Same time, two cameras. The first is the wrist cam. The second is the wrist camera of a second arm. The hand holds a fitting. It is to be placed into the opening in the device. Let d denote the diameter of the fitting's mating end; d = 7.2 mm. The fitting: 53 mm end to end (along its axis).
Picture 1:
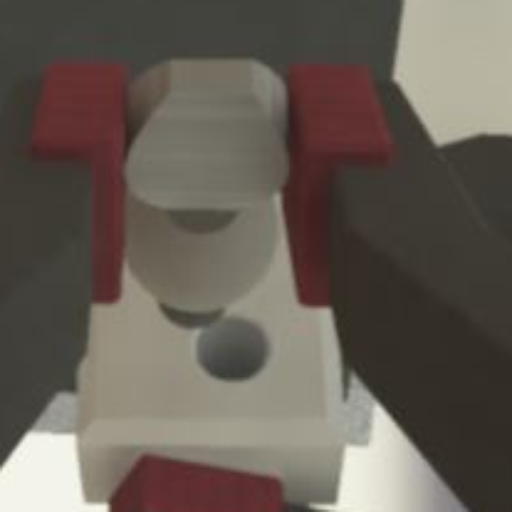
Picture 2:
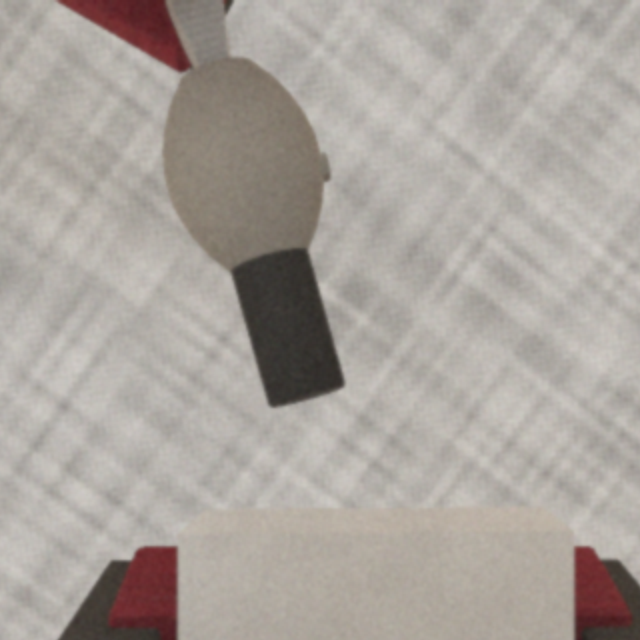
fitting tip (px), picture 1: (192, 294)
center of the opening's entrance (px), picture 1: (231, 346)
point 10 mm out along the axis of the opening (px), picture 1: (232, 295)
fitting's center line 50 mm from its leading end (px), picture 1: (210, 96)
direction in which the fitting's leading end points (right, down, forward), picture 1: [0.01, 0.43, 0.90]
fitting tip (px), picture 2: (307, 397)
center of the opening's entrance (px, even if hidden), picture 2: (307, 510)
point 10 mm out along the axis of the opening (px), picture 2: (306, 394)
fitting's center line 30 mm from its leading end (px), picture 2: (215, 68)
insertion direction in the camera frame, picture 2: [0.01, 1.00, 0.01]
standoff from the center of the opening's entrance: 10.2 mm
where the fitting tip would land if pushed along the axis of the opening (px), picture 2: (308, 511)
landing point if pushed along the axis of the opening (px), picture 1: (193, 345)
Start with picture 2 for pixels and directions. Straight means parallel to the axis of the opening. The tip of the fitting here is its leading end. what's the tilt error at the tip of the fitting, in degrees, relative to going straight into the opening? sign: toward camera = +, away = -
-2°
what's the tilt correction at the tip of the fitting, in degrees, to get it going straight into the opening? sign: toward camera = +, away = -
+2°
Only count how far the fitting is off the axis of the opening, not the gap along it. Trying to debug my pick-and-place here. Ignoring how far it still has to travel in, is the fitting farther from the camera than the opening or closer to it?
Farther
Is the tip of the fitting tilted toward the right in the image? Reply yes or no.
yes
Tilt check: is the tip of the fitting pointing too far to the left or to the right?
right
